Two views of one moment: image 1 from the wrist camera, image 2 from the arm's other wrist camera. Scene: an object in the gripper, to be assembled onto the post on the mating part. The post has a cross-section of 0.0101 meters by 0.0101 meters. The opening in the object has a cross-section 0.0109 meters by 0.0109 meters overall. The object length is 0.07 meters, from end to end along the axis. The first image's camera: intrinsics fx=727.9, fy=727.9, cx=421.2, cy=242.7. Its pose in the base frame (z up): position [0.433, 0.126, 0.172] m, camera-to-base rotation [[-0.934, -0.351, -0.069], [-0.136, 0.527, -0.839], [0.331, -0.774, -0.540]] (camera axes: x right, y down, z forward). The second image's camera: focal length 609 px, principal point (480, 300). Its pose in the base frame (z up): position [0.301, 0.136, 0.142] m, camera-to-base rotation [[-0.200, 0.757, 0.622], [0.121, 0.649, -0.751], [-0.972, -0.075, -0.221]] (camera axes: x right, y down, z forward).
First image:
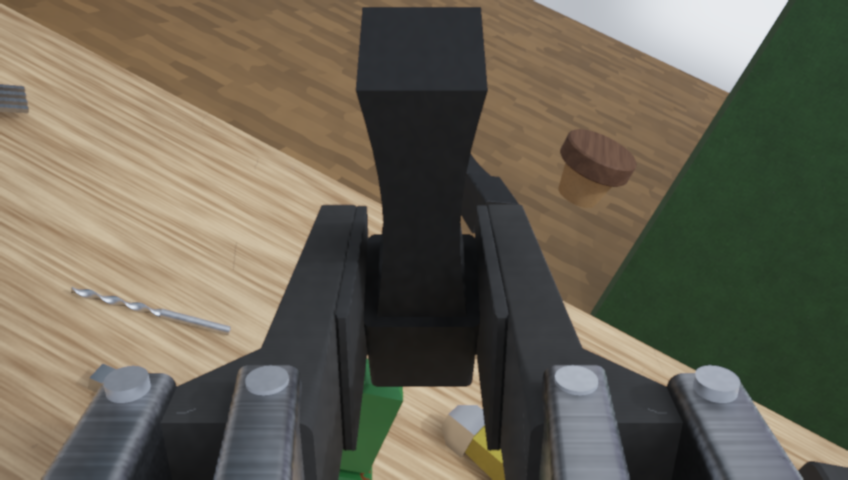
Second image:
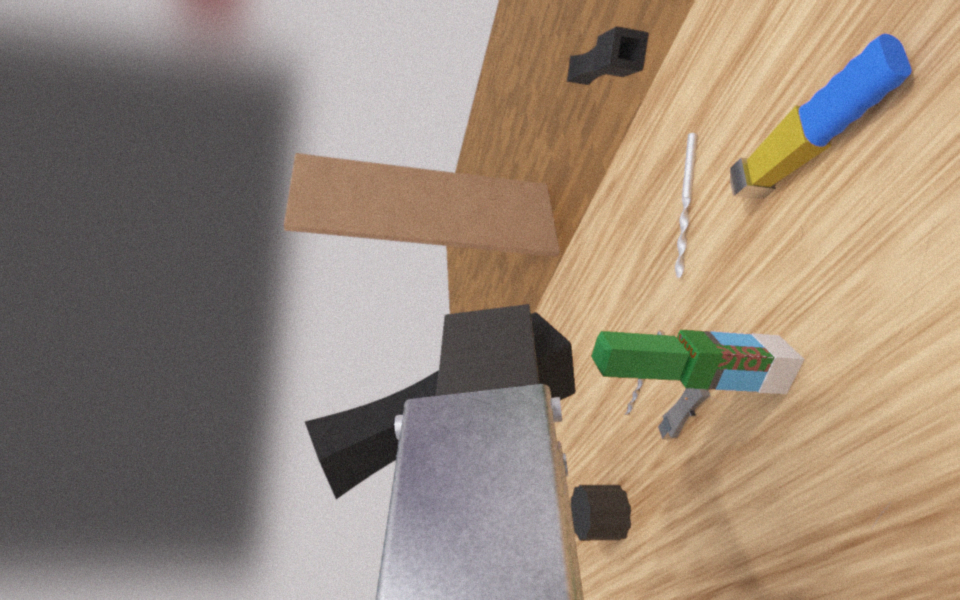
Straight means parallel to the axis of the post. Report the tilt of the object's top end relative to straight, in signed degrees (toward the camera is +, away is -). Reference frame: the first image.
+23.1°
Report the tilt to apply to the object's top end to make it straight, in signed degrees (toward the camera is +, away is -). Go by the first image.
-23.1°
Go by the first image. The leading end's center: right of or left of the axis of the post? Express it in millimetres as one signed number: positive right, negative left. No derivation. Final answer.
+5
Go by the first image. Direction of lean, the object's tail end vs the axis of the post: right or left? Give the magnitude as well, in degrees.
12.6° left
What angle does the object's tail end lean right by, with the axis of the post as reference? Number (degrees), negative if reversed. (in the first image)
-12.6
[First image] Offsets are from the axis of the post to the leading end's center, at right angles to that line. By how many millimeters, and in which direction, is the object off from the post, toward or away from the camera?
4 mm toward the camera
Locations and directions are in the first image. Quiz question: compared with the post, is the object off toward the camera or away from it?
Toward it
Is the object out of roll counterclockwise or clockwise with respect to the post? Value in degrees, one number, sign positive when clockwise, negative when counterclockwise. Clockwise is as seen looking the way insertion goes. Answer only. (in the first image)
-0.2
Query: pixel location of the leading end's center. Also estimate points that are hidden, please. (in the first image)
(421, 342)
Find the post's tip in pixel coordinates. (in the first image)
(382, 373)
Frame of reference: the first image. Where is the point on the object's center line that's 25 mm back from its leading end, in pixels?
(421, 268)
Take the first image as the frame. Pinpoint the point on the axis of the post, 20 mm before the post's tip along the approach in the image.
(413, 304)
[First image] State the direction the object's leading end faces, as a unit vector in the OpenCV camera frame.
[0.00, 0.60, 0.80]
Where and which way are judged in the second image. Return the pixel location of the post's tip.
(597, 353)
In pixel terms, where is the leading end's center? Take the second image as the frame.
(555, 351)
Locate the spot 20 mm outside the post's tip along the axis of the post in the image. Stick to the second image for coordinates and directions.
(534, 349)
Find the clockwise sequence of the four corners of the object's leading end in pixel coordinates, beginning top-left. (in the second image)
(535, 309), (572, 342), (576, 395), (541, 360)
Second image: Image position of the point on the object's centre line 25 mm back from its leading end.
(478, 387)
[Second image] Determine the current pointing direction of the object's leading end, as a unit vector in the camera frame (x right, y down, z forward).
[0.88, -0.36, 0.30]
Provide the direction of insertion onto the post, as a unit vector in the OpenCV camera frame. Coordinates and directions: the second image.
[0.97, 0.07, 0.22]
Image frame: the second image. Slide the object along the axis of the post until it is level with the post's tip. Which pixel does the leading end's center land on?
(606, 354)
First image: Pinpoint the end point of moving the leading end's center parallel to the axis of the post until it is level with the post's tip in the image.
(396, 395)
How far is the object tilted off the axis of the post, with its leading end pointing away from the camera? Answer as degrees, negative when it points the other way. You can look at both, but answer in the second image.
+4.3
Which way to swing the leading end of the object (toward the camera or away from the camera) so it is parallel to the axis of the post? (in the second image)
toward
